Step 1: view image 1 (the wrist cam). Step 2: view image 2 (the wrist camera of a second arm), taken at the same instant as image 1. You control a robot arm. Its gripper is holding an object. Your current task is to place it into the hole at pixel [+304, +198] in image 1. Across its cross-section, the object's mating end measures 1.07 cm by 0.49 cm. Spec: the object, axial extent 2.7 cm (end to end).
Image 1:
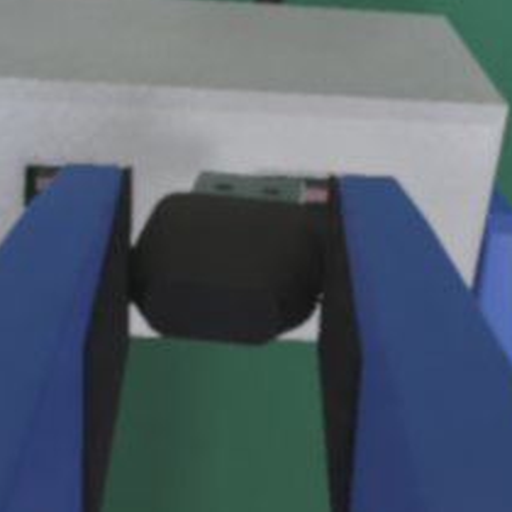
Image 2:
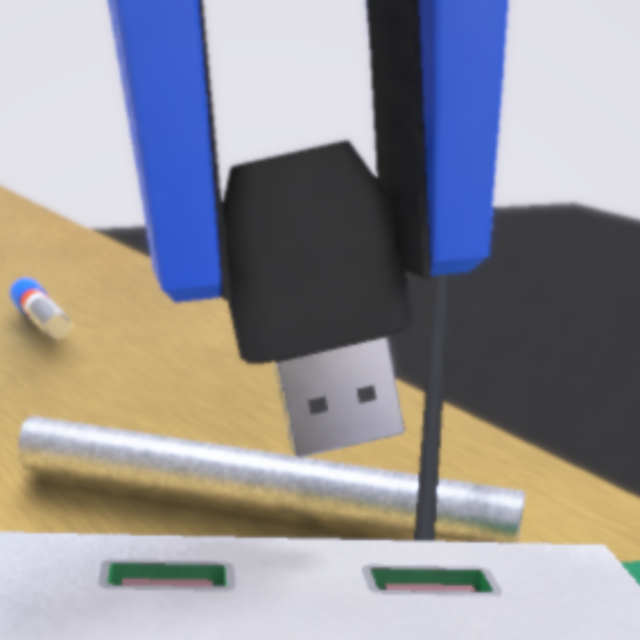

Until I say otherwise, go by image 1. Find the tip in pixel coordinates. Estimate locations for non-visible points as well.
(251, 197)
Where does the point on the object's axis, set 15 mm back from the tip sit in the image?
(231, 254)
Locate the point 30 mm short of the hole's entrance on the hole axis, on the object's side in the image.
(356, 356)
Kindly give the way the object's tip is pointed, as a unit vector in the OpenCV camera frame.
[0.09, -0.25, 0.96]
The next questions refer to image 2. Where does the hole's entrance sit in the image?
(430, 580)
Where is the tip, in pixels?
(347, 442)
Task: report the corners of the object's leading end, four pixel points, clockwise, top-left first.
(290, 450), (395, 425), (406, 433), (297, 459)
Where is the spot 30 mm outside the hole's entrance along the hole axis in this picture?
(463, 263)
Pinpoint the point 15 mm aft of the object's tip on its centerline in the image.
(316, 287)
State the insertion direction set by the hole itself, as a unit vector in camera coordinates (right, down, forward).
[-0.04, 0.94, 0.35]
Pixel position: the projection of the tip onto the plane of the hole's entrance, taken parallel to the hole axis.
(338, 554)
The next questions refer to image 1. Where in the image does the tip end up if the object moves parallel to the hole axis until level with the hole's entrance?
(238, 146)
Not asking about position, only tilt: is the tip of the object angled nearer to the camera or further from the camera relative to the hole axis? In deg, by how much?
12 deg further
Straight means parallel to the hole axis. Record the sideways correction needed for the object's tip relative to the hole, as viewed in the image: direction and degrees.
Left, 11°
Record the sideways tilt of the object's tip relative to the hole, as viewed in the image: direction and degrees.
Right, 11°
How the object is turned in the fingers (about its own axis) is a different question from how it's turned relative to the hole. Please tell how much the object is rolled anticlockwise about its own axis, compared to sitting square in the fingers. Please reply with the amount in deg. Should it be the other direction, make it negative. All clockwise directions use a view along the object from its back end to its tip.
-1
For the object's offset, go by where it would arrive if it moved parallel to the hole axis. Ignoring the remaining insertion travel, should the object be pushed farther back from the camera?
Yes.
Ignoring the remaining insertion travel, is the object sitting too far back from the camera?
No.
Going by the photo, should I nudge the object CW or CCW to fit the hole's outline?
Nudge it 3° CW.
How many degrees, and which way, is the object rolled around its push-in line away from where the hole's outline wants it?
3° counterclockwise.
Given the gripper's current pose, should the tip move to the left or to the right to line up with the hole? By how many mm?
5.4 mm right
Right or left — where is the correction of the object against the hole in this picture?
Right
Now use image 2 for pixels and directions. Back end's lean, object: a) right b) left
b
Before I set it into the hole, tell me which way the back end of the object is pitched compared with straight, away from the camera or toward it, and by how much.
Away from the camera by 4°
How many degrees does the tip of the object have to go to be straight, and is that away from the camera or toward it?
4°, away from the camera
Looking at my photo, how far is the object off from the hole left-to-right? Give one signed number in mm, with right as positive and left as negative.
-9.1 mm
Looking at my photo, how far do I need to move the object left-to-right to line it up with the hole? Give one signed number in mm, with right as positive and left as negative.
+9.1 mm
